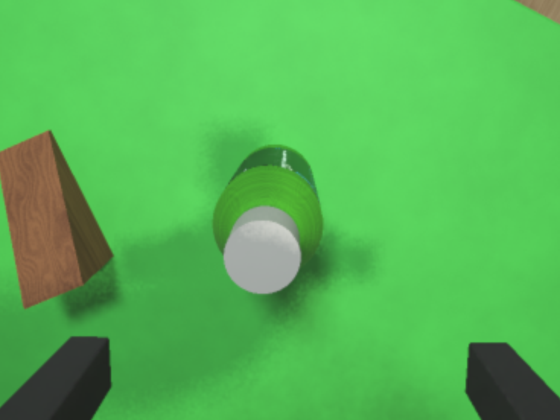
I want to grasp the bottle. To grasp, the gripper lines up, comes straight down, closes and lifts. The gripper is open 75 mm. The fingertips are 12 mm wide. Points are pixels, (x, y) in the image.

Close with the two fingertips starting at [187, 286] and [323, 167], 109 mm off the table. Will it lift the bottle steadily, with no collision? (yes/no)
yes
